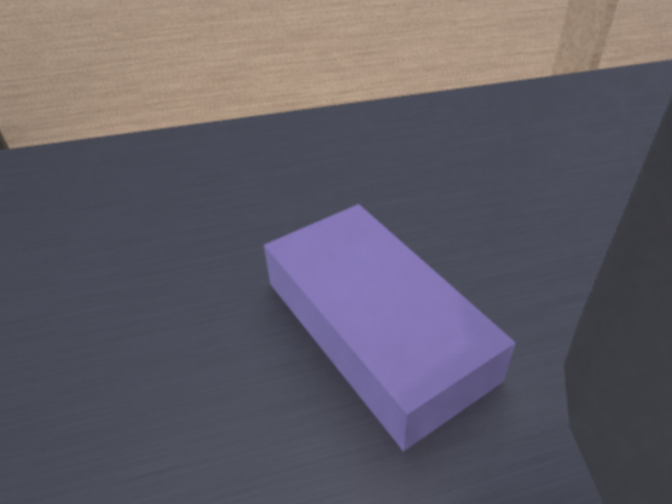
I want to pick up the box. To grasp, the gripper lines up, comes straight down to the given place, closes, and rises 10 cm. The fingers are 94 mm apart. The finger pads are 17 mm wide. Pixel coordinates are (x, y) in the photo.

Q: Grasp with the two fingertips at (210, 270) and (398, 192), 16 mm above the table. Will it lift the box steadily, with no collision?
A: Yes.
